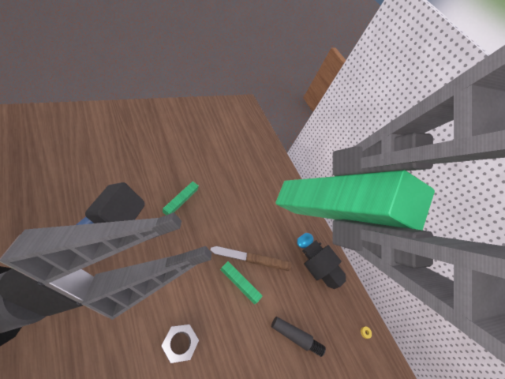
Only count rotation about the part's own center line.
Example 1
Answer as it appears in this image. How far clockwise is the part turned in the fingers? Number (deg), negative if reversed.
+24
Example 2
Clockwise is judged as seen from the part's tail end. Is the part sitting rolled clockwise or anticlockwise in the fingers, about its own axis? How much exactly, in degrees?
Clockwise, 24°
